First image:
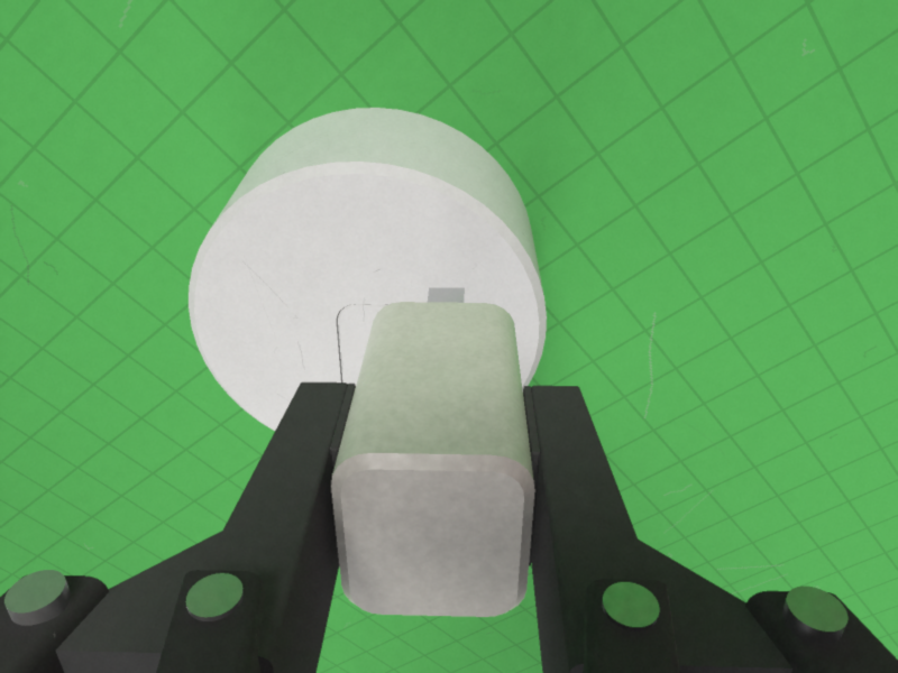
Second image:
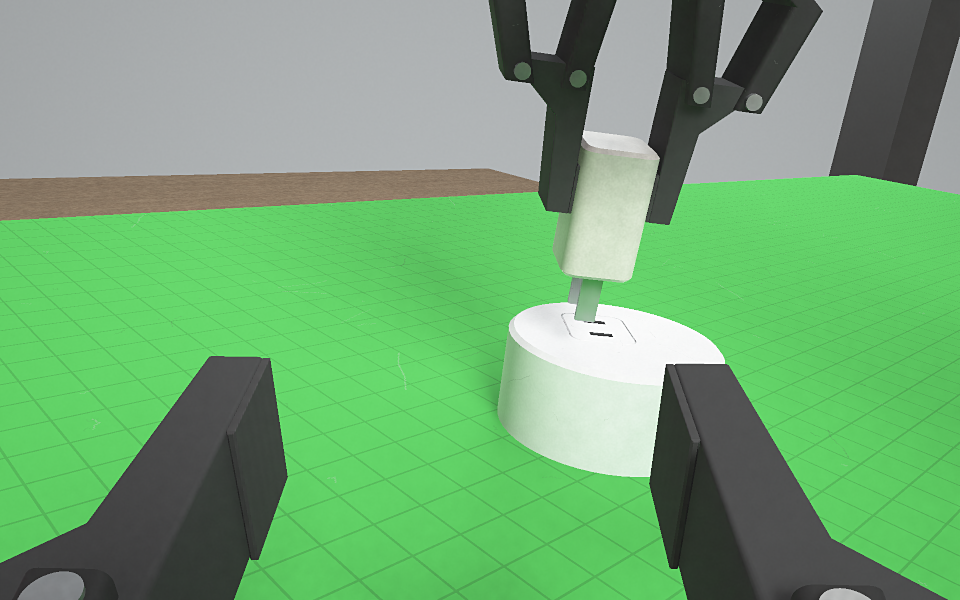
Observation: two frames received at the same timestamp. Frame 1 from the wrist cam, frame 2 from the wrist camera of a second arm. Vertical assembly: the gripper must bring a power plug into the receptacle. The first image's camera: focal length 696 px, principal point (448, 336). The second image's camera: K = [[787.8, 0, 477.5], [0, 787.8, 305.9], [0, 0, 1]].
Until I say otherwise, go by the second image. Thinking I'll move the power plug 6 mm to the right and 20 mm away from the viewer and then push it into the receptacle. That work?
No. Tilt the power plug's rear end 2° to the left and 6° away from the viewer, pivoting on its tip. Then make that move, and slide it straight in.
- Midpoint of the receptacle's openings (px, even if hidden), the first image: (393, 361)
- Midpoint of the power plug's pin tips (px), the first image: (446, 322)
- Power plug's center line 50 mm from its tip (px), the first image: (434, 515)
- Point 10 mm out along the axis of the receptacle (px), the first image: (389, 392)
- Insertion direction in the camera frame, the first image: [0.01, -0.57, 0.82]
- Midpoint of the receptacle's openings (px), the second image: (597, 328)
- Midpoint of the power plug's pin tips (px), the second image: (580, 312)
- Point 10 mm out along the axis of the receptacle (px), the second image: (602, 300)
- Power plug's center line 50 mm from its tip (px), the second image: (612, 159)
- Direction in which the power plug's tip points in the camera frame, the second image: [-0.14, 0.90, 0.41]
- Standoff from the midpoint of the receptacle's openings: 11 mm
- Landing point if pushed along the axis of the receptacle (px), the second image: (575, 343)
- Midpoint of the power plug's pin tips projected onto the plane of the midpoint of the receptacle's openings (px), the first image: (447, 291)

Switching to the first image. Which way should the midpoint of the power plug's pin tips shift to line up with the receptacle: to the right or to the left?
Left

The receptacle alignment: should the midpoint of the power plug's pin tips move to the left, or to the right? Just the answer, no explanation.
Left
